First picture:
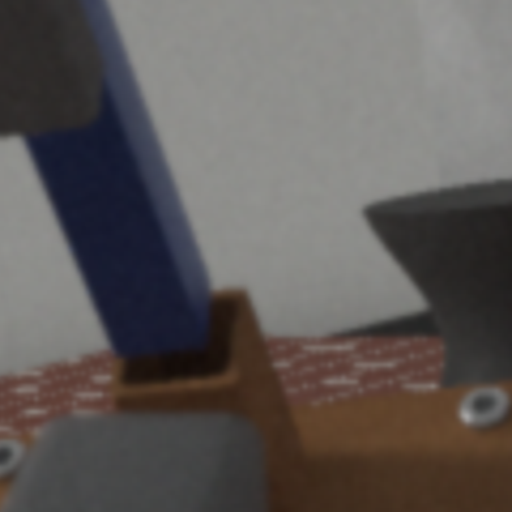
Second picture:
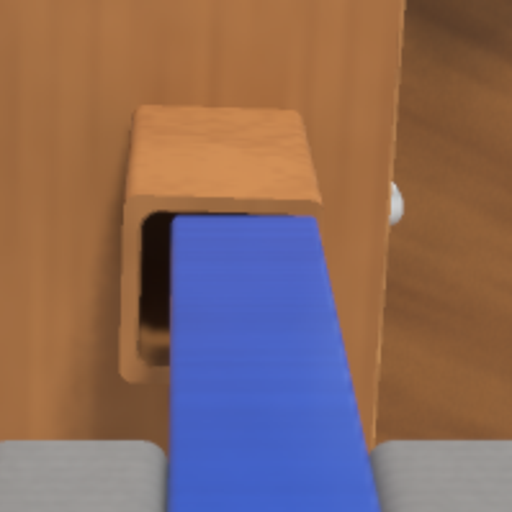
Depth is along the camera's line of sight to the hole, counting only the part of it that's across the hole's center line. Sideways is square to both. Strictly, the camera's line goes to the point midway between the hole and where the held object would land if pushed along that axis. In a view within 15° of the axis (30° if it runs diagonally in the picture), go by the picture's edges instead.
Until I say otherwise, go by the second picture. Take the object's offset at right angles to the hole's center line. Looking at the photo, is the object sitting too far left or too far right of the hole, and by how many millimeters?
Too far right, 1.9 mm
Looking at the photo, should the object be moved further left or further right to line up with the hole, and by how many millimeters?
Further left, 1.9 mm
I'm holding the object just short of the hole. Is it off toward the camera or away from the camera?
It's off toward the camera.
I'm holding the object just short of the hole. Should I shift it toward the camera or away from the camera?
I should shift it away from the camera.
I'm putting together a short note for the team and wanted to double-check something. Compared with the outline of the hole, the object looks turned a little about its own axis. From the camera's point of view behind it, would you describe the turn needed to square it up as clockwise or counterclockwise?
Clockwise
